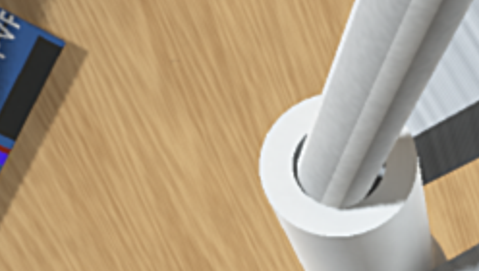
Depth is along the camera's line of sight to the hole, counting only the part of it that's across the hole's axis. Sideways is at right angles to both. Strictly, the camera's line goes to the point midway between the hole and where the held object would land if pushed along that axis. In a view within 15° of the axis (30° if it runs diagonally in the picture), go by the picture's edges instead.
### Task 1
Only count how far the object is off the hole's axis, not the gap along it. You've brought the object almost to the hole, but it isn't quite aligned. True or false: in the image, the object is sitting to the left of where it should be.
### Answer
True
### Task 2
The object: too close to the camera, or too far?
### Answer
Too close
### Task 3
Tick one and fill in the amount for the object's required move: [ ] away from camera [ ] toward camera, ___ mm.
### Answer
Away from camera, 1.5 mm
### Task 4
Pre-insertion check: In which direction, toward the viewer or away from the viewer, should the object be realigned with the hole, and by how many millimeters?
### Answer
Away from the viewer, 1.5 mm
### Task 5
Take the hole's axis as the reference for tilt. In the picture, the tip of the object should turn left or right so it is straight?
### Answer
right
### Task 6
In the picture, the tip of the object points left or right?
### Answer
left
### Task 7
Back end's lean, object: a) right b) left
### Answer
a
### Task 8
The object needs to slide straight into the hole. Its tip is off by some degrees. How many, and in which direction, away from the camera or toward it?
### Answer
8 degrees, away from the camera.
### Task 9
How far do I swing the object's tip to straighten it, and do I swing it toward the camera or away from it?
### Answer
8°, toward the camera
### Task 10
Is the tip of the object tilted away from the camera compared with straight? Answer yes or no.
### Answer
yes
